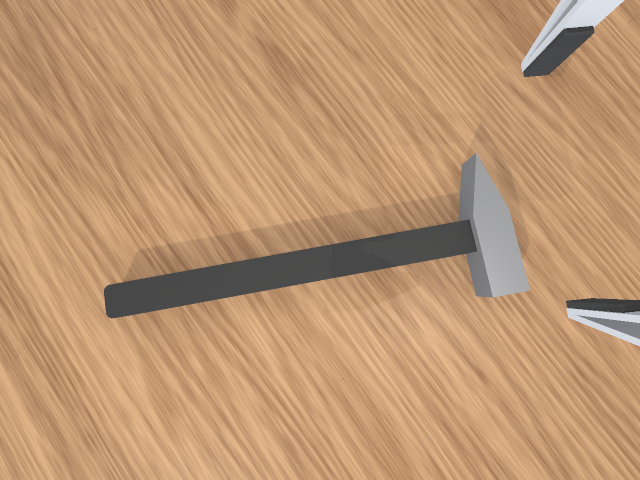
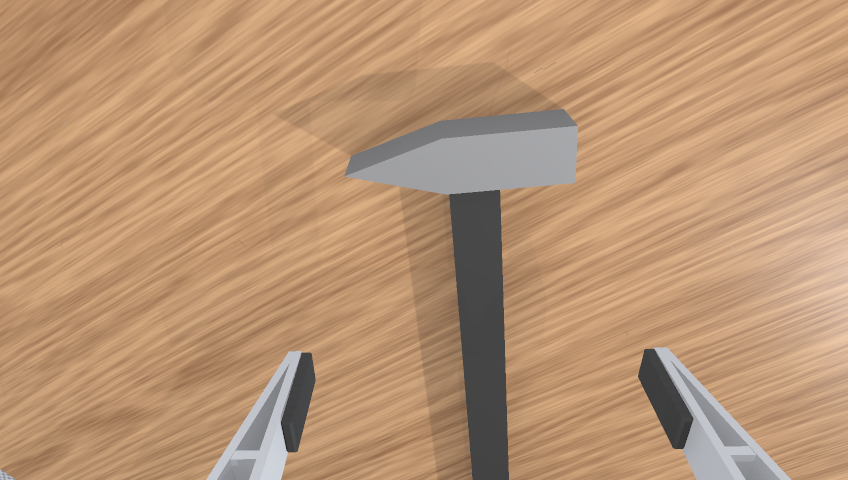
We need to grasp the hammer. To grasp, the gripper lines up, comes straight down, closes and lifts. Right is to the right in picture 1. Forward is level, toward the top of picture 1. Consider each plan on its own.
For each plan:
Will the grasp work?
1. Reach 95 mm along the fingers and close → Yes.
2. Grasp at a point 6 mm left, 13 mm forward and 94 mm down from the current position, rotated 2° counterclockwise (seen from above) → Yes.
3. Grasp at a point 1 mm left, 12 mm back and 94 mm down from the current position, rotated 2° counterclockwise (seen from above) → Yes.
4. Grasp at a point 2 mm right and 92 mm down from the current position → Yes.
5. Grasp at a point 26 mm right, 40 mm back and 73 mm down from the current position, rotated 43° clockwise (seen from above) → No.
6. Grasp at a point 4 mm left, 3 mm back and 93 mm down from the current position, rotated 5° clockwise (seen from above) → Yes.
